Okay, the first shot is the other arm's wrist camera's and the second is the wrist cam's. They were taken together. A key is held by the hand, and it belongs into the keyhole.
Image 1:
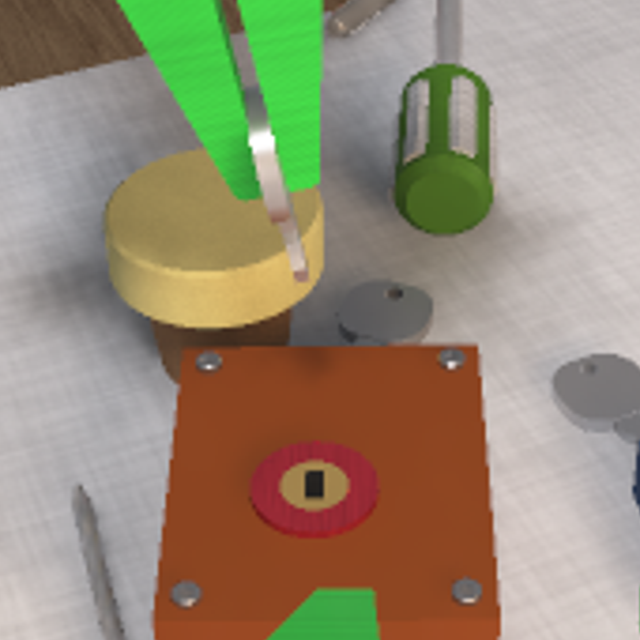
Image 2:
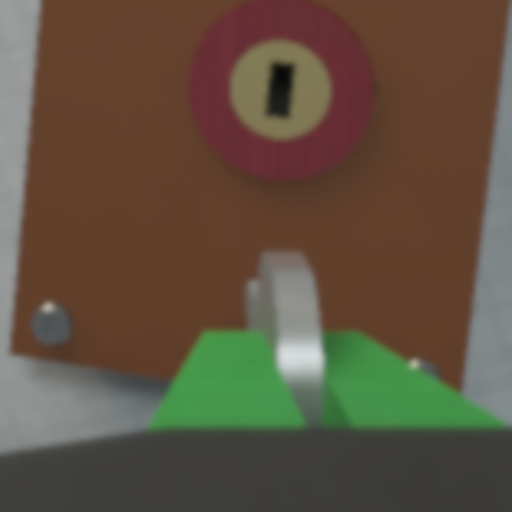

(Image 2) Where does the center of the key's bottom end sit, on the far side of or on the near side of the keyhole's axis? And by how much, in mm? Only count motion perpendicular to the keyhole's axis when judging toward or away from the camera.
Far side, 12 mm

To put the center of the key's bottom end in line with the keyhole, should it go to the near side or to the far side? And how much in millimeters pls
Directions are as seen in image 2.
Near side, 12 mm

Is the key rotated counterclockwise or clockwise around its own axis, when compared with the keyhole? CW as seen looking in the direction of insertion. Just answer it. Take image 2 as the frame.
Counterclockwise

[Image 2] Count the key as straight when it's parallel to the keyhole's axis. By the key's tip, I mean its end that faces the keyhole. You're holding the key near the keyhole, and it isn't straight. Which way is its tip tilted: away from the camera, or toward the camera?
away

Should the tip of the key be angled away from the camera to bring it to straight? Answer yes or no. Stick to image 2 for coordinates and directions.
no
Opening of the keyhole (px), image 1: (314, 485)
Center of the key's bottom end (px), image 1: (302, 278)
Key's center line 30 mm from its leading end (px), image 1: (268, 149)
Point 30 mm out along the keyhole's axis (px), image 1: (308, 359)
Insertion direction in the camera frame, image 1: [0.03, 0.84, 0.54]
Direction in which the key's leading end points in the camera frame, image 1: [0.17, 0.75, 0.64]
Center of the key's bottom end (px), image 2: (257, 293)
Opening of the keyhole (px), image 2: (280, 89)
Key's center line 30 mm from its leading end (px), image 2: (288, 382)
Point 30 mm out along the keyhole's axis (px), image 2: (264, 160)
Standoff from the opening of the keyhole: 38 mm
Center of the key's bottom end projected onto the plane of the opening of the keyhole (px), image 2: (278, 181)
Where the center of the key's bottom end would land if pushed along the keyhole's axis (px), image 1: (310, 440)
